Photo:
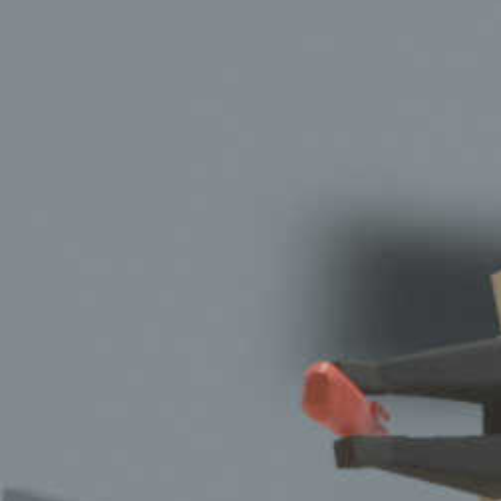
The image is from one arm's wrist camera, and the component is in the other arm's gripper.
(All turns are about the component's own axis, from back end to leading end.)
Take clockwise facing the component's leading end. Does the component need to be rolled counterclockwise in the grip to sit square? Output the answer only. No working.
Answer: yes
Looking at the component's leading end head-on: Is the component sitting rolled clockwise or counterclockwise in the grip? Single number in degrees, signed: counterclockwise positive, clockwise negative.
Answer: -16
